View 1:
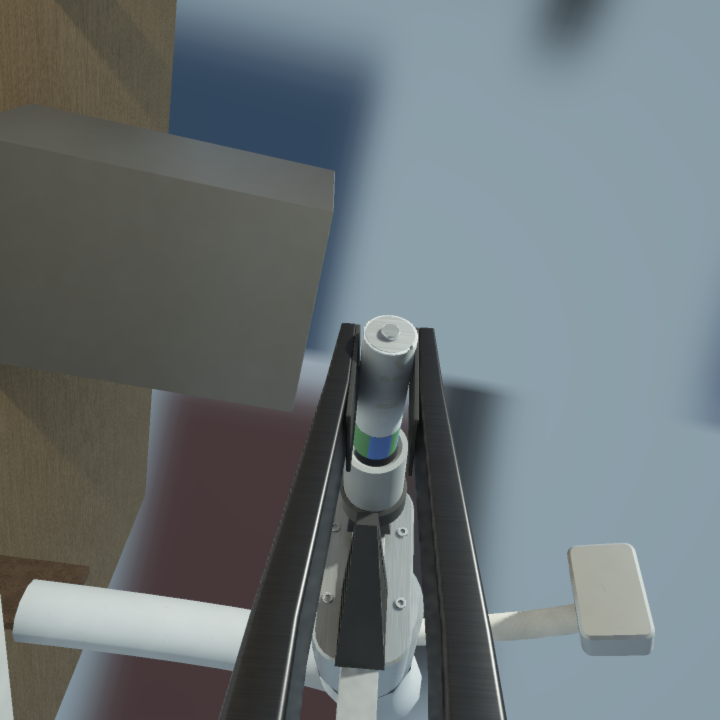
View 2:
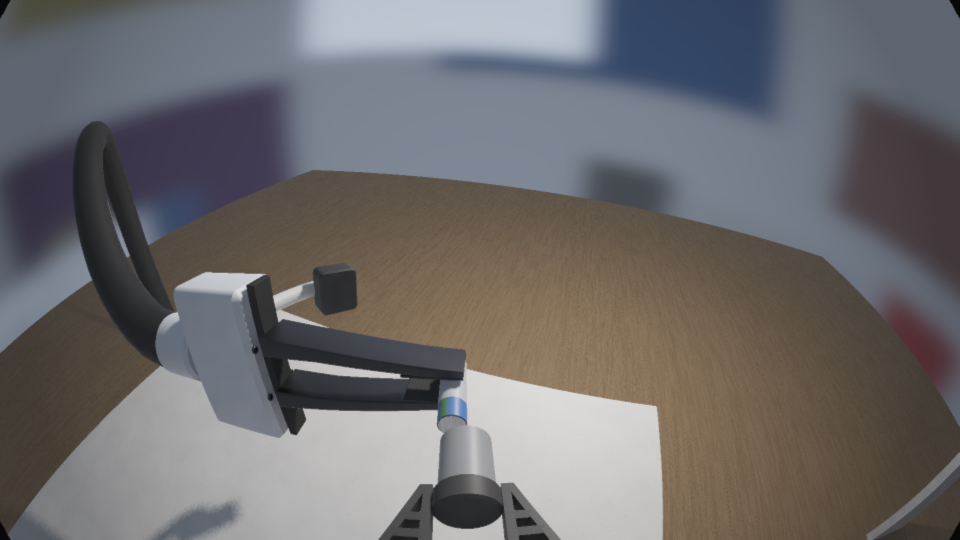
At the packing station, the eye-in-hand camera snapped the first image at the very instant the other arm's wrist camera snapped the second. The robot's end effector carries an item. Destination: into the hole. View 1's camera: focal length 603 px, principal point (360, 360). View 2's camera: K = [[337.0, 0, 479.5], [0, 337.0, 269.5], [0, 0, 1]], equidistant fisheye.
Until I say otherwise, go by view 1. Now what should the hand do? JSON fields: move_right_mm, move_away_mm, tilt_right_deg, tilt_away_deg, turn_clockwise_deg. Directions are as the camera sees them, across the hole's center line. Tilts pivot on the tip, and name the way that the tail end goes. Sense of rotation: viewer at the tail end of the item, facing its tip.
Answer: {"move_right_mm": 0.2, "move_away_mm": 6.2, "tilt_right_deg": -3, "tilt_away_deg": 0, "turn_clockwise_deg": 0}

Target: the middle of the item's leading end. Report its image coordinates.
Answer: (374, 441)

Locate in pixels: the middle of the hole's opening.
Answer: (375, 445)

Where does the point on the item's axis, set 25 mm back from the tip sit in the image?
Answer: (381, 393)

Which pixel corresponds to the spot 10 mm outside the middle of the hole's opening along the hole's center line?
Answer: (376, 428)

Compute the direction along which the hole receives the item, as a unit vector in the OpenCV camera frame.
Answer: [-0.01, 0.66, 0.75]

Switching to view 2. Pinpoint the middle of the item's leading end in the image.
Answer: (452, 425)

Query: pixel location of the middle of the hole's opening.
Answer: (465, 443)

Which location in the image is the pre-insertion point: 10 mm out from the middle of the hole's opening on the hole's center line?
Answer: (465, 427)

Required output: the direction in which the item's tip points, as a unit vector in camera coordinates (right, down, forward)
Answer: [0.05, 0.35, -0.94]

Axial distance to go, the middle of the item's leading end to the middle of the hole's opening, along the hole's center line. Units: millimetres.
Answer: 12 mm

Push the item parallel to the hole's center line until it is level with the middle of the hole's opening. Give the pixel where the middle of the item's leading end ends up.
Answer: (451, 443)

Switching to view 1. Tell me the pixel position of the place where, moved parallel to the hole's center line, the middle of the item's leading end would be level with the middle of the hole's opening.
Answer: (374, 460)

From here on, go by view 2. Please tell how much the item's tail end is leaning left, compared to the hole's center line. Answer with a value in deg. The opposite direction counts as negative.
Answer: 0

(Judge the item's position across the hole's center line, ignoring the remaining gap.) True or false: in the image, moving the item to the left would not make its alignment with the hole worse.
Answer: False

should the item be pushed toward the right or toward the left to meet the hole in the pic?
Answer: toward the right
